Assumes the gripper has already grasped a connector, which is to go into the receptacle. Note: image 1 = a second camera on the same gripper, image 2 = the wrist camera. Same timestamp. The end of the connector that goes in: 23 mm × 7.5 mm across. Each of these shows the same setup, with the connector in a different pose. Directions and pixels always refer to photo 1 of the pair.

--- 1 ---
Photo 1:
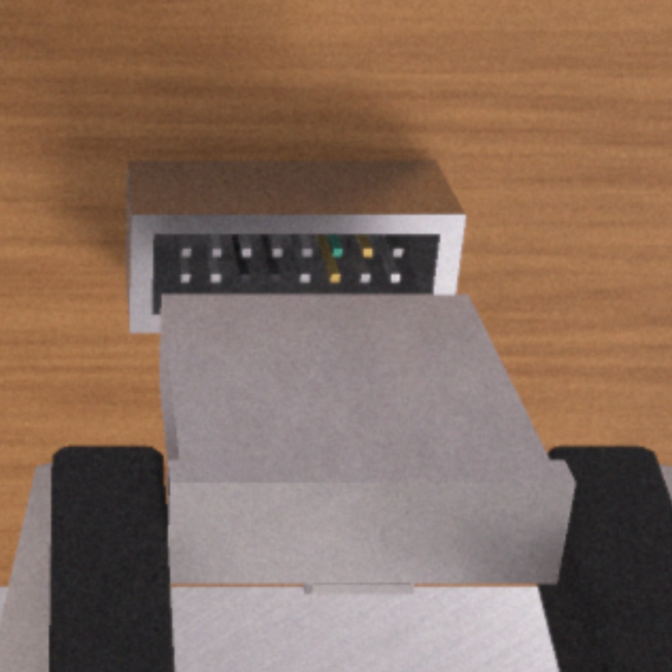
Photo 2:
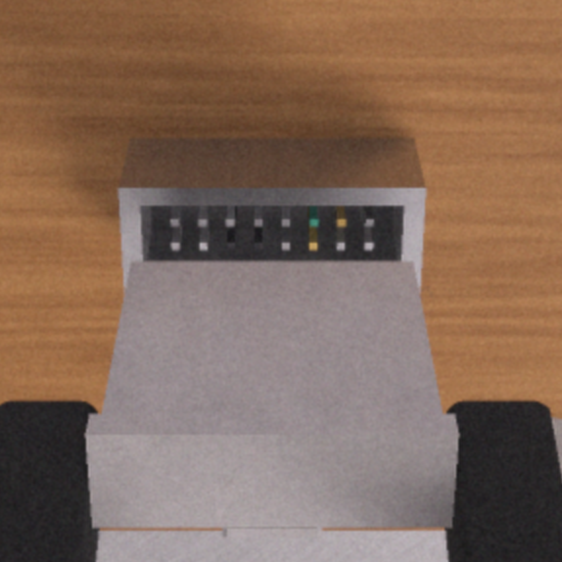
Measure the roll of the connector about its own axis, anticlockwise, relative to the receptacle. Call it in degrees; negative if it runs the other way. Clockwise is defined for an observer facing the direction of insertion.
0
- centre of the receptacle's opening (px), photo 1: x=294, y=275
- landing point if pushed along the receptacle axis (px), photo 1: x=294, y=275

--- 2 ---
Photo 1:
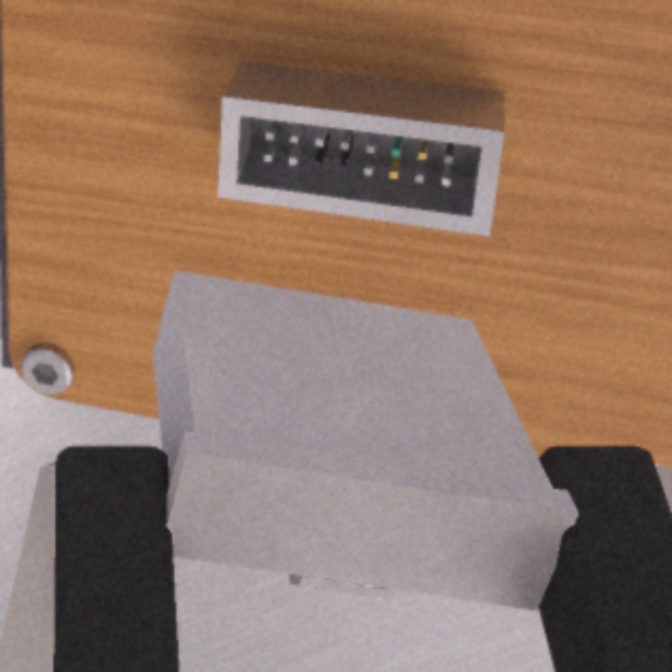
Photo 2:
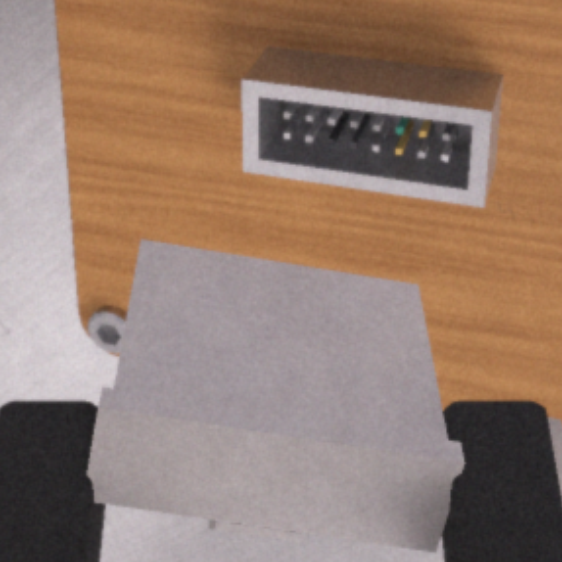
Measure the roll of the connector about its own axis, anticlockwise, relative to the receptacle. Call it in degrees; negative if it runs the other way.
-11
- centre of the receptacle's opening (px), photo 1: x=354, y=165
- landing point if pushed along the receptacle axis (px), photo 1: x=355, y=146

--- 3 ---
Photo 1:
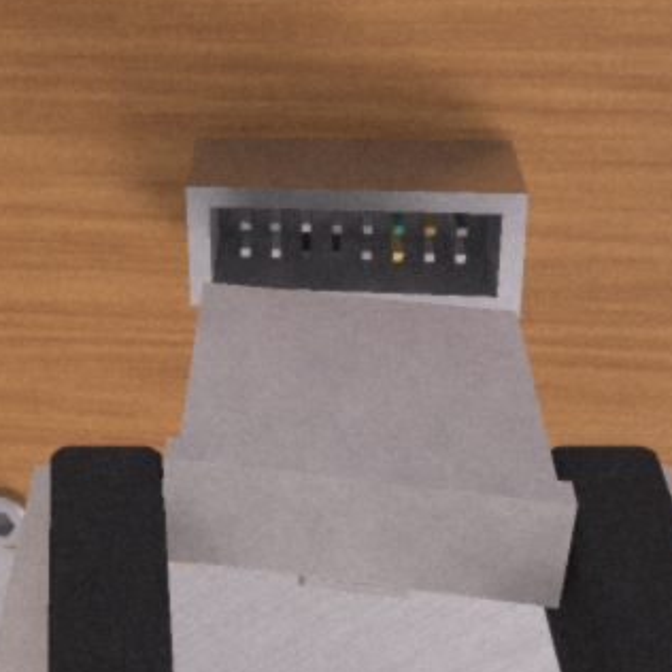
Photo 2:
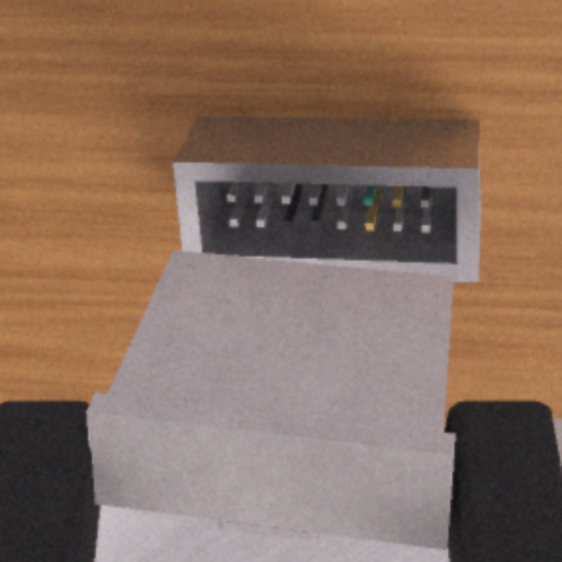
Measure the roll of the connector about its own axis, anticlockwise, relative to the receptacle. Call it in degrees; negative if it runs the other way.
-4
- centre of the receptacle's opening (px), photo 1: x=352, y=251
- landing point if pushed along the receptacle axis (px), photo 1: x=350, y=272
